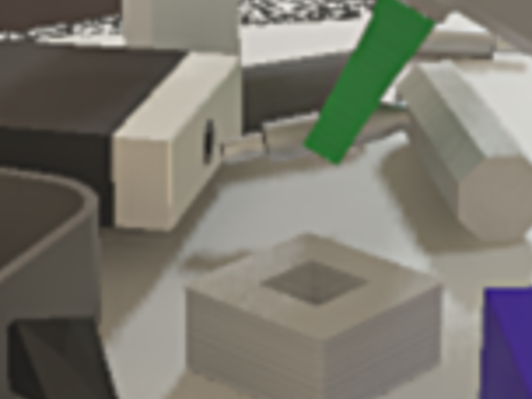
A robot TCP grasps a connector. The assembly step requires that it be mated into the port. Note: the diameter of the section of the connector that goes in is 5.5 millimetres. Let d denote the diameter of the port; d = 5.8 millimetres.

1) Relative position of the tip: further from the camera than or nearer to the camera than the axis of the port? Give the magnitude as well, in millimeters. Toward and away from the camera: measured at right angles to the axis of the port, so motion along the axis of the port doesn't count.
Hard to tell from this view: probably between 3.0 mm nearer and 11.0 mm further. I'd look again from closer, or from another side.
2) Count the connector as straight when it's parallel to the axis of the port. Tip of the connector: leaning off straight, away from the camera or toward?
Toward
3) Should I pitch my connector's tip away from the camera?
Yes.
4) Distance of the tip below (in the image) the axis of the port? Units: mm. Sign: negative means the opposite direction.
+2.1
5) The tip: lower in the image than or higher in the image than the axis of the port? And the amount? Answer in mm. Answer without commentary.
2.1 mm lower
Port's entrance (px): x=208, y=142
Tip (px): x=221, y=152
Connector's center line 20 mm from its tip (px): x=304, y=136
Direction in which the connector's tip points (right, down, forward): [-0.98, 0.20, 0.00]
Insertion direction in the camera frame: [-0.98, -0.07, 0.20]
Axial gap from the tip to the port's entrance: 3.0 mm
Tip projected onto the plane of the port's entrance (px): x=208, y=151
